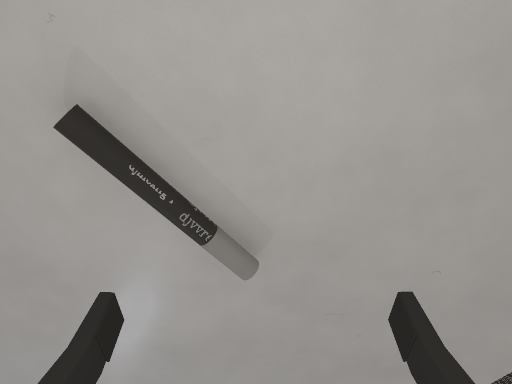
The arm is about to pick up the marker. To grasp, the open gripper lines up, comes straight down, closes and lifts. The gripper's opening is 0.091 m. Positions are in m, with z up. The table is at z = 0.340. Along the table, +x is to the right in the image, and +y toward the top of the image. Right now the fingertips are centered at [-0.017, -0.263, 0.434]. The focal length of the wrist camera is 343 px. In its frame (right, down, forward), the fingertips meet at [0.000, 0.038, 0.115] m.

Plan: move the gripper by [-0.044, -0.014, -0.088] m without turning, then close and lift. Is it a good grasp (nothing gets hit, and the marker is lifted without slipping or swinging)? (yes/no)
yes

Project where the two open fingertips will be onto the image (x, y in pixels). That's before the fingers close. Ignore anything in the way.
[98, 190] and [258, 190]

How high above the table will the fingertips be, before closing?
0.006 m

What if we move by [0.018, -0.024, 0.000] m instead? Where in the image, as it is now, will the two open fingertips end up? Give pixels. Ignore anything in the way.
[182, 347] and [426, 346]

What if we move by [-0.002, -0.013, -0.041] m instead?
[151, 248] and [353, 247]
